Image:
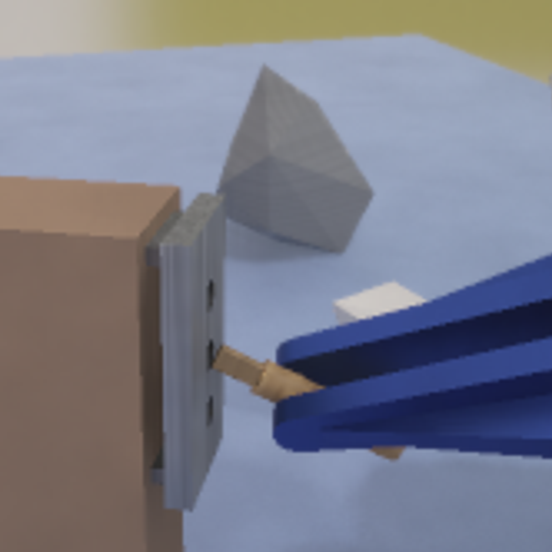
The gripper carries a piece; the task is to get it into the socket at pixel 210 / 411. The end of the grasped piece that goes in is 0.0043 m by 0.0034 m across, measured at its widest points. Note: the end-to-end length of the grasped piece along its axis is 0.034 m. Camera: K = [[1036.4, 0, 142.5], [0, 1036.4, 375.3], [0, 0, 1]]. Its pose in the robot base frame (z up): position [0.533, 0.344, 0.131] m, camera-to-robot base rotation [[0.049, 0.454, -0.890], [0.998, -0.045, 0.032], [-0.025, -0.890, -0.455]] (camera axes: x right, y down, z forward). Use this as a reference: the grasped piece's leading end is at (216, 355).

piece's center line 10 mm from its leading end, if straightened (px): (278, 361)
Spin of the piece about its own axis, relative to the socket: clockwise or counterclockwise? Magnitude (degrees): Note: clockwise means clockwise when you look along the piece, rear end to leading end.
Unclear from this view: probably between 24° clockwise and 35° counterclockwise. I'd look again from closer, or from another side.
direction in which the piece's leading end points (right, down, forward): [-0.90, -0.43, -0.09]
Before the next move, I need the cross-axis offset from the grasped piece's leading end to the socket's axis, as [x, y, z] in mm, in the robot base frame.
[0.3, -0.1, -10.3]
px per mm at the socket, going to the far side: 1.1
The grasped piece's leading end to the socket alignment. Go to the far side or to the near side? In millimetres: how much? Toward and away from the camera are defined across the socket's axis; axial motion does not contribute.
Can't tell exactly from this view: somewhere between 4.0 mm to the near side and 9.0 mm to the far side. A closer look or another angle would help.
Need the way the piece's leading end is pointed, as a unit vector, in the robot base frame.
[-0.16, -0.88, 0.45]
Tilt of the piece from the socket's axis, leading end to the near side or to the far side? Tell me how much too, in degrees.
Hard to tell from this view: probably between 34° to the near side and 2° to the near side. I'd look again from closer, or from another side.
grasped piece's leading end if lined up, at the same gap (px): (216, 411)
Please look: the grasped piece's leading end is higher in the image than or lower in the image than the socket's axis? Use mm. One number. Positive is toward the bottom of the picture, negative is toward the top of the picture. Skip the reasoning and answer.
-9.2
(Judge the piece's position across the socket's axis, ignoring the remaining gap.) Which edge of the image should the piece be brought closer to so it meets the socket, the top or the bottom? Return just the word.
bottom
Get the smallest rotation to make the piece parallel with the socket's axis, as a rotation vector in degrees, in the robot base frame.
[25, -9, -7]
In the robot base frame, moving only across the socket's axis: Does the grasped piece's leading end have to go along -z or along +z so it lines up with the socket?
-z
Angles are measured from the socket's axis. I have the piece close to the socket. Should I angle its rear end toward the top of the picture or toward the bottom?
Top
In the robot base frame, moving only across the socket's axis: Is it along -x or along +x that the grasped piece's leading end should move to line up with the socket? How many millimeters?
0.3 mm +x
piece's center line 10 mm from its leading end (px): (271, 382)
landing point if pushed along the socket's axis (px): (210, 354)
